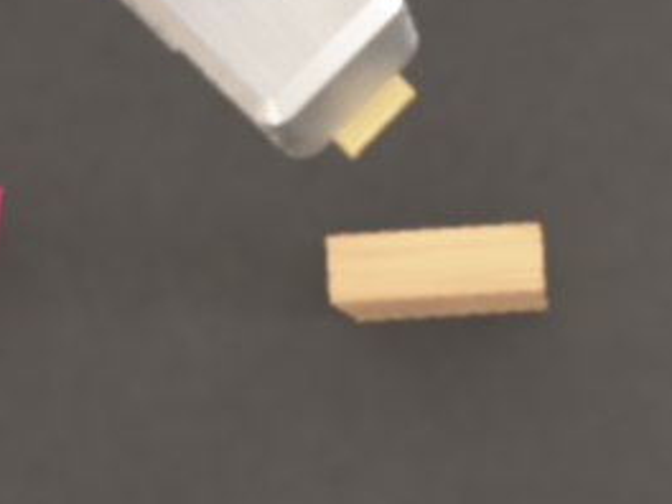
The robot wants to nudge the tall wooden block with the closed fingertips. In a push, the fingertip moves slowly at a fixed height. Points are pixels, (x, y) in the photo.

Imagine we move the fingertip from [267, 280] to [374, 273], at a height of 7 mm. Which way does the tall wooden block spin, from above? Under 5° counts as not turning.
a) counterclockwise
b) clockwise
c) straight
c
